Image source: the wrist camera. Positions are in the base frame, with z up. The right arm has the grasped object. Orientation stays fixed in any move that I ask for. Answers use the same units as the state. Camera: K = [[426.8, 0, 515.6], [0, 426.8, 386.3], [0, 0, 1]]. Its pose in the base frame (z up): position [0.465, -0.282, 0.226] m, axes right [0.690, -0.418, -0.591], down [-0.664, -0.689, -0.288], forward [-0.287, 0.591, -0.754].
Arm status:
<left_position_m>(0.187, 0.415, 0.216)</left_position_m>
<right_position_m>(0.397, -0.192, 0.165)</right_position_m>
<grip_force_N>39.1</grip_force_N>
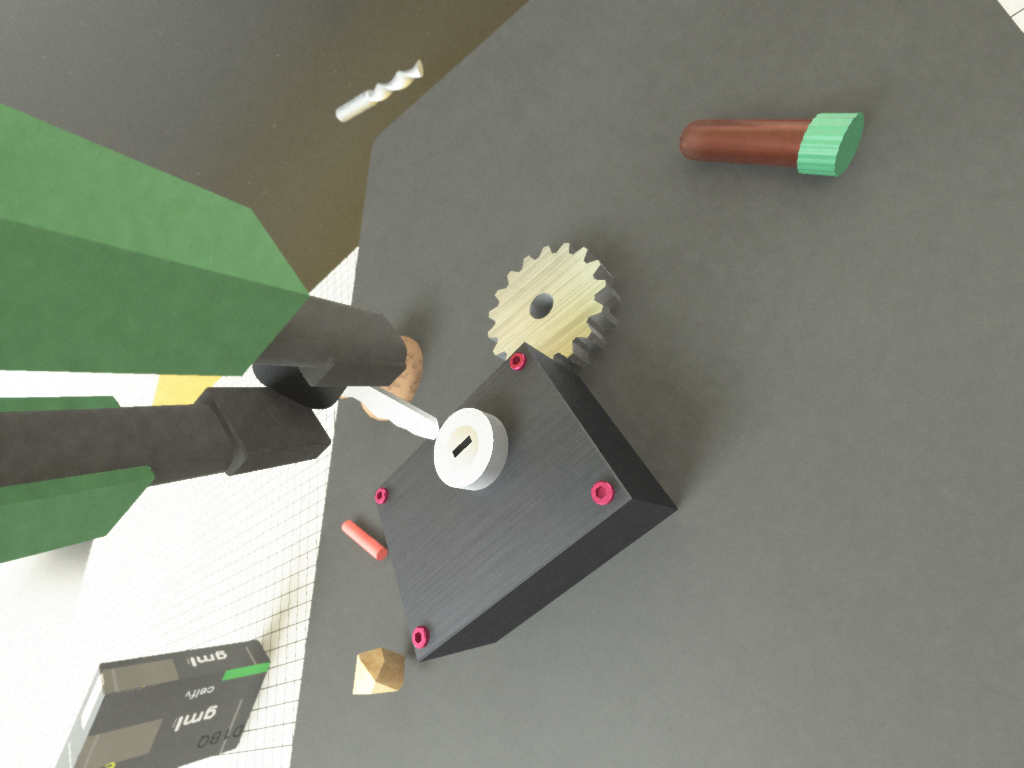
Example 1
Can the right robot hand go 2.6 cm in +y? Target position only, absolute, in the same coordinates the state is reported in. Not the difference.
(0.397, -0.166, 0.165)
